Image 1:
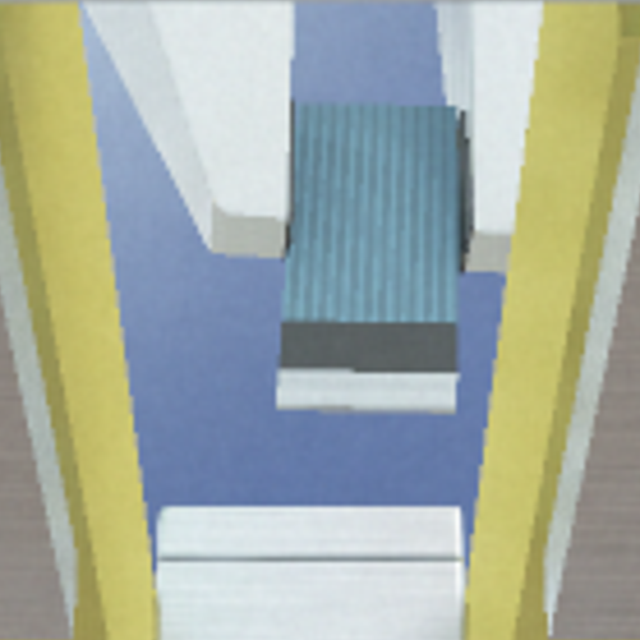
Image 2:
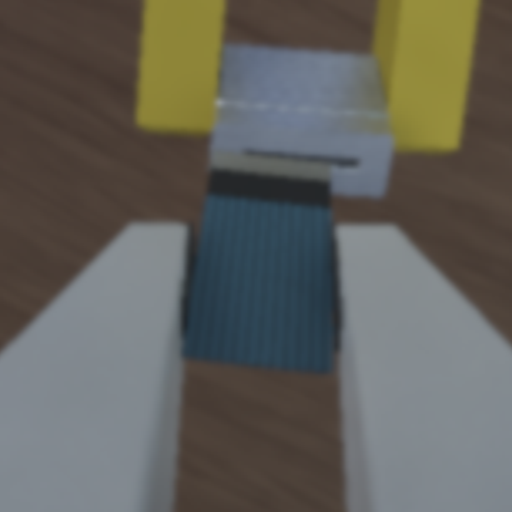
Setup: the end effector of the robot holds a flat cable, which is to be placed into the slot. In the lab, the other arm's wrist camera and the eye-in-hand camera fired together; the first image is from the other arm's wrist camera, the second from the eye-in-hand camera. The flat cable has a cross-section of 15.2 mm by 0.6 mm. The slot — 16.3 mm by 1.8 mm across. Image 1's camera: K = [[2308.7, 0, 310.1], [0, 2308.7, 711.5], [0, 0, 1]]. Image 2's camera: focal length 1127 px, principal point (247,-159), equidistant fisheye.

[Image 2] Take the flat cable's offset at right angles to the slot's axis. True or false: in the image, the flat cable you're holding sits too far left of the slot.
True
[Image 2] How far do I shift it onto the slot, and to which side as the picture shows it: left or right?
4 mm to the right
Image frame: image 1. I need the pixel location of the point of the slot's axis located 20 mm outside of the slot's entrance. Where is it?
(310,374)
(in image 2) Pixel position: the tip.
(271,158)
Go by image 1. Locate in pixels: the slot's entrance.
(310,547)
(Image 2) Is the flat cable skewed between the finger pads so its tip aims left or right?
Right
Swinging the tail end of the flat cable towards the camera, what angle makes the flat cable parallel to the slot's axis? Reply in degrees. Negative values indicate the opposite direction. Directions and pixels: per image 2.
0
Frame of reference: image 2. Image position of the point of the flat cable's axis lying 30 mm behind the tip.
(260,310)
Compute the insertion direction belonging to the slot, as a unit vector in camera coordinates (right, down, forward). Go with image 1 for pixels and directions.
[0.00, 0.81, -0.58]
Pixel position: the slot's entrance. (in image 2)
(300,160)
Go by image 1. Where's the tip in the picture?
(366,409)
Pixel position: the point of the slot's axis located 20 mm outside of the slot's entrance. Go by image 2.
(304,248)
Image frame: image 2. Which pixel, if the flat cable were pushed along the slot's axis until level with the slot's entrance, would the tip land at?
(271,119)
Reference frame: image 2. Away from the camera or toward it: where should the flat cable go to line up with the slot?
Away from it
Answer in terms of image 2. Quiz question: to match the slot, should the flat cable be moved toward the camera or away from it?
Away from it
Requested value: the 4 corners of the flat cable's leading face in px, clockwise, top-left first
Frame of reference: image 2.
(213,149), (330,163), (330,167), (212,154)
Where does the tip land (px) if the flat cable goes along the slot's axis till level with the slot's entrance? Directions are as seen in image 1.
(368,498)
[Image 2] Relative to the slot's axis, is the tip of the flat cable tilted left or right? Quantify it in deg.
Right, 2°
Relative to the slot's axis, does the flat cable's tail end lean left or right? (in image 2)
Left
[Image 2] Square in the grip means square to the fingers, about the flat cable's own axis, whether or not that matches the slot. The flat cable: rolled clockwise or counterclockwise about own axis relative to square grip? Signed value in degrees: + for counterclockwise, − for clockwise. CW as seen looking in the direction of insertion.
-6
